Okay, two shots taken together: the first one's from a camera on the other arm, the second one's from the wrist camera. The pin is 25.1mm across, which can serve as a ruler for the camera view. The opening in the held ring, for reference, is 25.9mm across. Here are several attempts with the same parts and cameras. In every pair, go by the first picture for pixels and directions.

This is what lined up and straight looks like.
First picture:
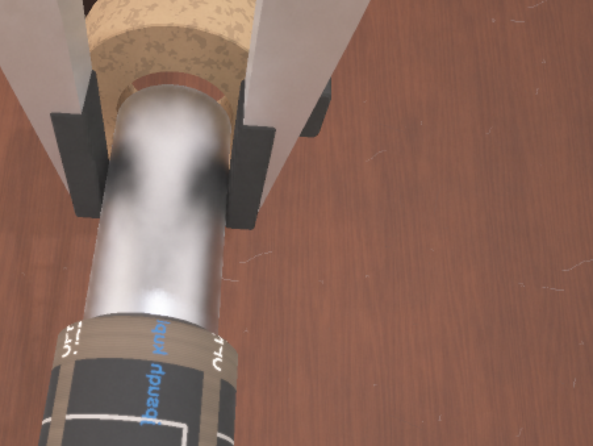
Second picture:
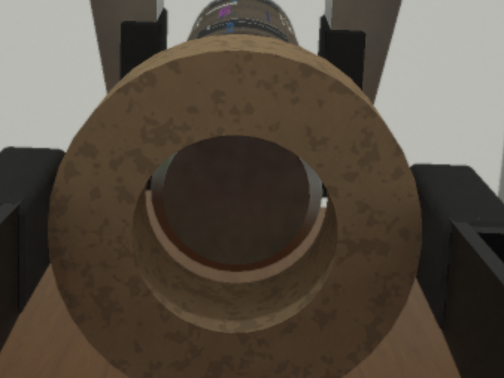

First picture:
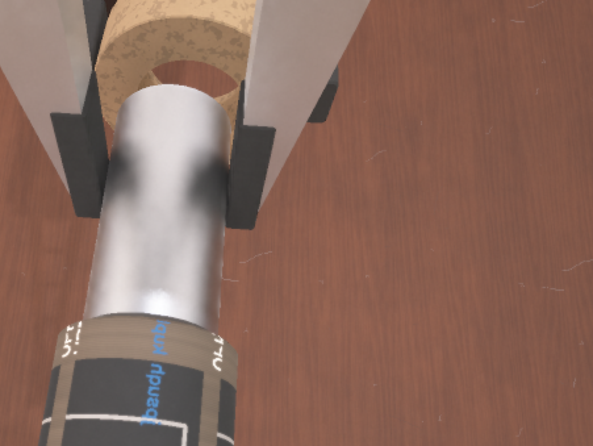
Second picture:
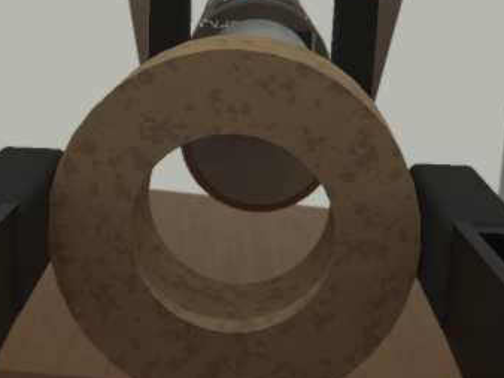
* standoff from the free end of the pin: 11 mm

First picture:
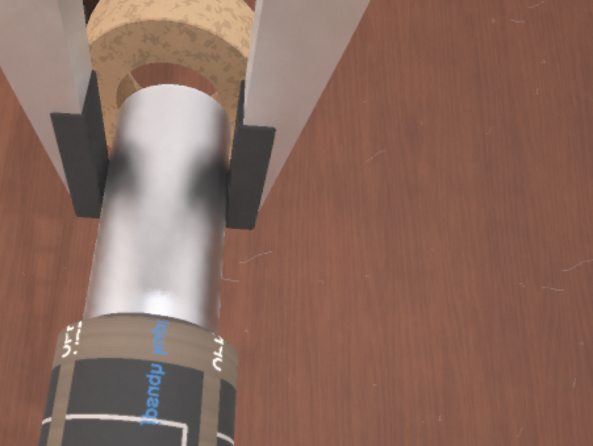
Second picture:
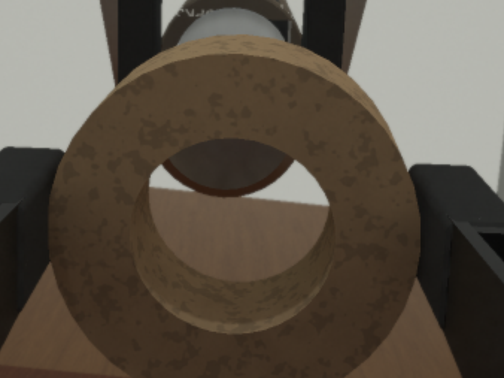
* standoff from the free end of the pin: 11 mm

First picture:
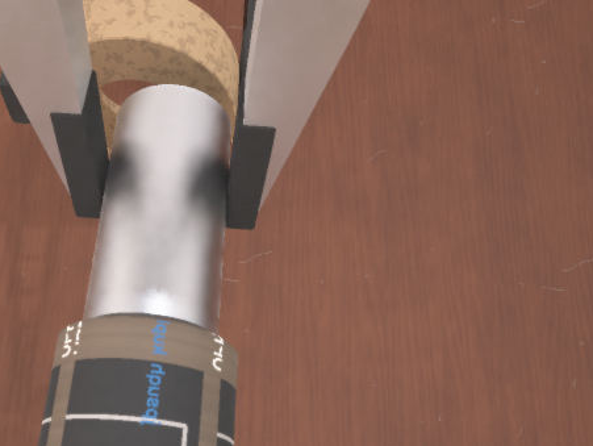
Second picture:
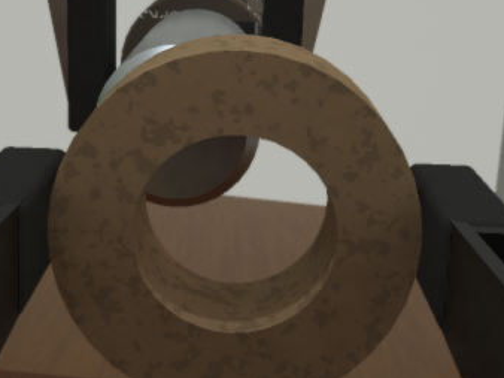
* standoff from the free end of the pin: 6 mm
